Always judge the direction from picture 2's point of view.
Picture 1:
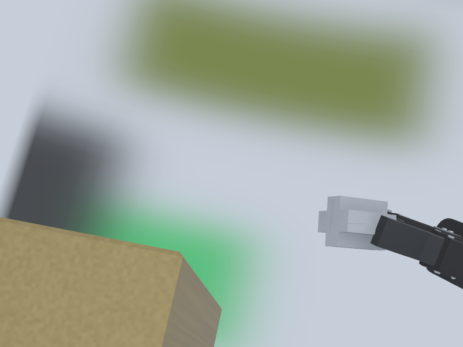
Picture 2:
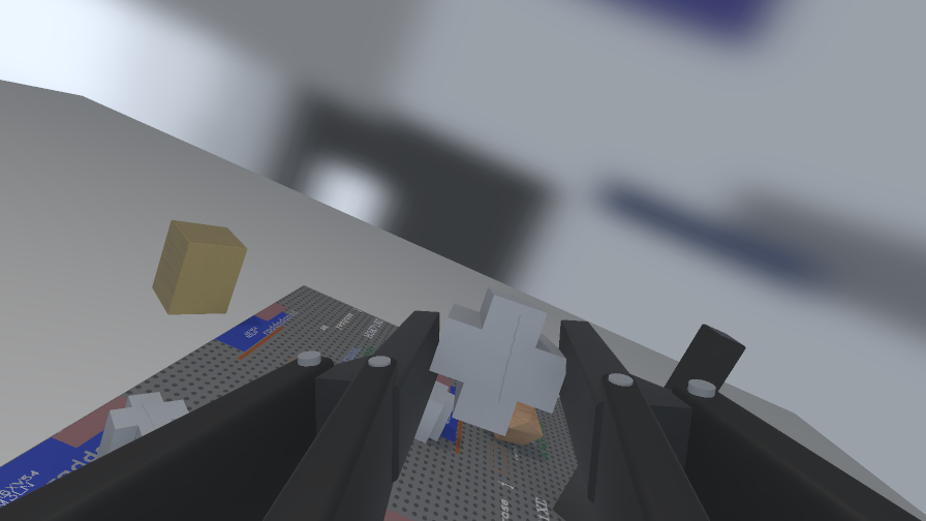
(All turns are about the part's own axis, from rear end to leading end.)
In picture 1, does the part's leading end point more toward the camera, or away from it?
toward
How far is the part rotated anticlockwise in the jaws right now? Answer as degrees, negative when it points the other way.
-16
